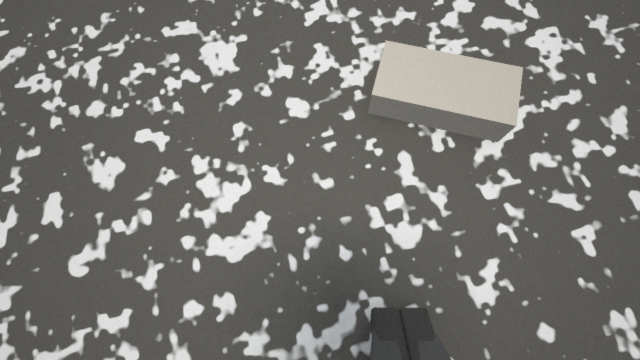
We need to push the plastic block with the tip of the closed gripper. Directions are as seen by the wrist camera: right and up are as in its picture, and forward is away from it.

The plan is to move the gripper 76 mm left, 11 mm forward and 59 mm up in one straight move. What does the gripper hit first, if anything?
Nothing
